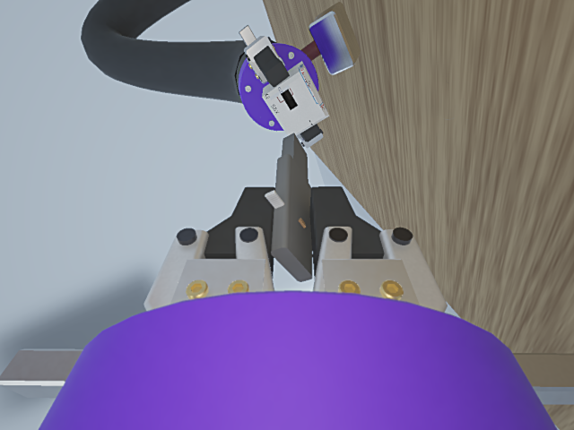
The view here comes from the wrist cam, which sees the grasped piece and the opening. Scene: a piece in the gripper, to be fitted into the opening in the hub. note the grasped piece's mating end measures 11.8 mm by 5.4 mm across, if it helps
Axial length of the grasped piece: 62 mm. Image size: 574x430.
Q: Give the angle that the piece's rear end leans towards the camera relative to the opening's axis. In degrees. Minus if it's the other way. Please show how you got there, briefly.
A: Tip at (295, 146)
50 mm back along its center line: (293, 231)
If it were straight, that would be at (304, 225)
The difference has a component of 5.9 px away from the camera
At about 2.48 px/mm, that's 5.9 / 2.48 = 2.4 mm
Its rear end leans asin(2.4 / 50) = 3° that way, so its tip points towards the camera
Answer: -3
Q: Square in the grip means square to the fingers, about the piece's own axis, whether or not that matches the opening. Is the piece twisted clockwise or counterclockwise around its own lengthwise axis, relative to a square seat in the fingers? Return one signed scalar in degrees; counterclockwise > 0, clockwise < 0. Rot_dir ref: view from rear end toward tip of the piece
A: 29
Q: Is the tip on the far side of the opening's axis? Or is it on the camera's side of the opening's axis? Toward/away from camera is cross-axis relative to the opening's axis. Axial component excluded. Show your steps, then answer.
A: Tip at (295, 146), opening at (289, 99)
Gap along the axis ≈ 72.6 mm
Pushed straight in, it lands at (289, 94)
Its miss has a component of 5.8 px towards the camera
Scale that way ≈ 1.63 px/mm
Offset = 5.8 / 1.63 = 3.6 mm
Answer: camera's side
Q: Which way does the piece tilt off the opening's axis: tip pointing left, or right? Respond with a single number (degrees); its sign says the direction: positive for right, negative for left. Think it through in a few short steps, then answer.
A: Tip at (295, 146)
50 mm back along its center line: (293, 231)
If it were straight, that would be at (304, 225)
The difference has a component of 12.3 px left
At about 3.44 px/mm, that's 12.3 / 3.44 = 3.6 mm
Its rear end leans asin(3.6 / 50) = 4° that way, so its tip points right
Answer: 4
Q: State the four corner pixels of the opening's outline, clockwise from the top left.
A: (280, 93), (288, 88), (298, 105), (290, 110)
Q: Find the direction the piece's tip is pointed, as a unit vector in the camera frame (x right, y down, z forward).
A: [0.03, -0.69, 0.72]
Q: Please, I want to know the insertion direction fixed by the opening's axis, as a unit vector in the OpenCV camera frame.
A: [-0.03, -0.65, 0.76]
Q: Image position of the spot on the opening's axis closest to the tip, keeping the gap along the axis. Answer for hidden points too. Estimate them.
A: (295, 153)
